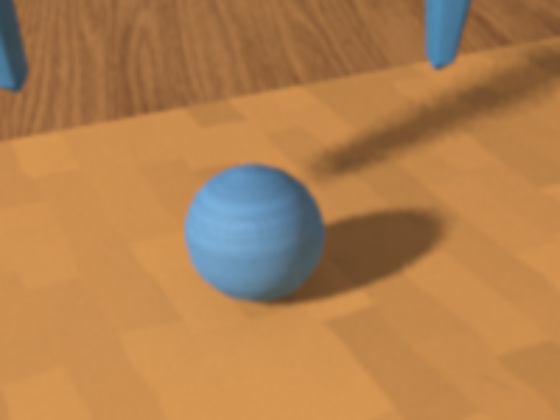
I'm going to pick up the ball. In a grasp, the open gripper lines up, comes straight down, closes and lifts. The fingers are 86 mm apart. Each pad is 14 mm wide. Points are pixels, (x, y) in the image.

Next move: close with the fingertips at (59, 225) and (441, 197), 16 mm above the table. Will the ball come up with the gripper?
Yes
